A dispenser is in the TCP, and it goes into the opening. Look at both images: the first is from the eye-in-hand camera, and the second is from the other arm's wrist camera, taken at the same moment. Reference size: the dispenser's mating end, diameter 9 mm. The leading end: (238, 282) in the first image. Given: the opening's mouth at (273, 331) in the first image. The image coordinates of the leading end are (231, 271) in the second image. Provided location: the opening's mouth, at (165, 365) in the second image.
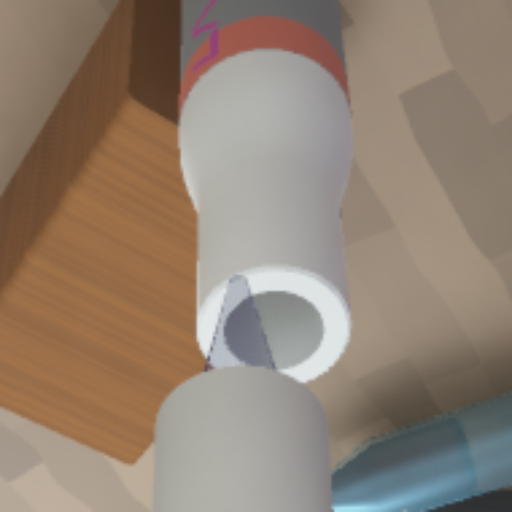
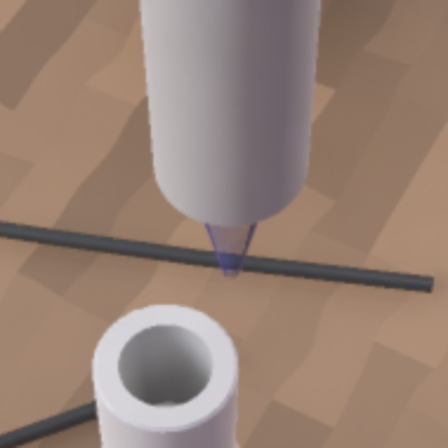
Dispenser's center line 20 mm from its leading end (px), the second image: (230, 164)
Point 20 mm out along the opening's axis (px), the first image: (279, 465)
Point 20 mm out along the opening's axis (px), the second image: (161, 268)
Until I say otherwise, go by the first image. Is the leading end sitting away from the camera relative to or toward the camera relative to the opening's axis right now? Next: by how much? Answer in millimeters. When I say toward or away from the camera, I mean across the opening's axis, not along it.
Toward, 11 mm
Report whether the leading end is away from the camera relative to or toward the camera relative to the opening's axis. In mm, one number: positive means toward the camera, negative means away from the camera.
11
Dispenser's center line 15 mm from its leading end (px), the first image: (240, 388)
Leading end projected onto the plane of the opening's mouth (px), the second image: (230, 298)
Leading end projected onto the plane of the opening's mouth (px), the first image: (237, 246)
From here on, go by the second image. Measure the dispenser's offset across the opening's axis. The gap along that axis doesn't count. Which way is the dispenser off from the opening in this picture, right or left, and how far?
Right, 7 mm
